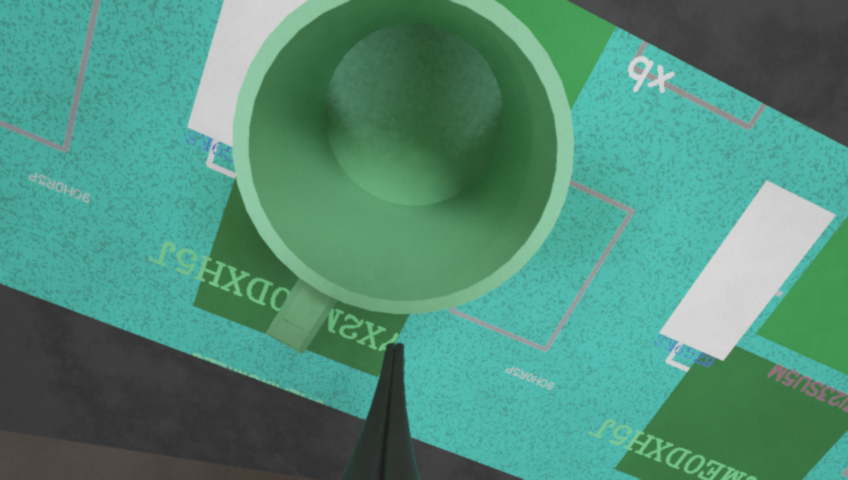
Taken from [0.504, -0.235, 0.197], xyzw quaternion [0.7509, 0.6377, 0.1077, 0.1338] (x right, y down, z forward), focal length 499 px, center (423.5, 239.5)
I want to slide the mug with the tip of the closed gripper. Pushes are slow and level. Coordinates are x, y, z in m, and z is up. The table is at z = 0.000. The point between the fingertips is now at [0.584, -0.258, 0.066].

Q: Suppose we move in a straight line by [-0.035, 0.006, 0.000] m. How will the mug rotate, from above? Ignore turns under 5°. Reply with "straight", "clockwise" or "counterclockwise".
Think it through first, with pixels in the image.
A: The push goes from [395, 349] to [394, 238].
In the image, it goes mostly up.
The center of mass is at [400, 148]. Projected to the push's height, it's at [394, 165].
The push's line passes through the center of mass.
Pushing up, through the center of mass, slides it with almost no turn.
Answer: straight

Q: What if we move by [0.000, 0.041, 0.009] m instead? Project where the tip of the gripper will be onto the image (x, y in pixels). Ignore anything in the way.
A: [536, 345]

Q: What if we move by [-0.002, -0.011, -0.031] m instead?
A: [368, 302]
